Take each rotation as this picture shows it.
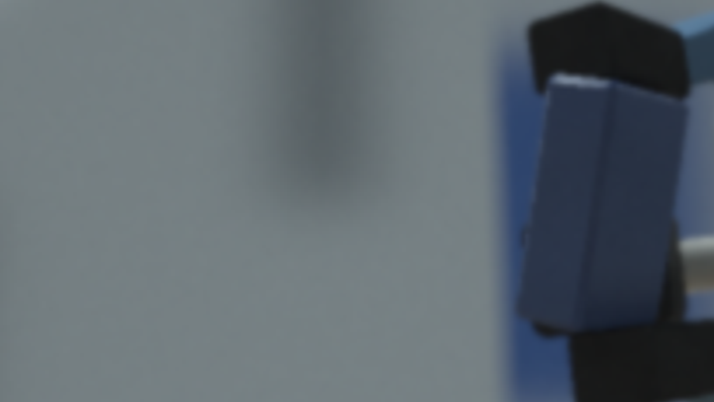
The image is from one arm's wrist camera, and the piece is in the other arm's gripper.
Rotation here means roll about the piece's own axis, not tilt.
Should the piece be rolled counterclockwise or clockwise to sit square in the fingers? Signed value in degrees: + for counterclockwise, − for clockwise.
+18.8
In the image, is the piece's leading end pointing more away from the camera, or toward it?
Toward
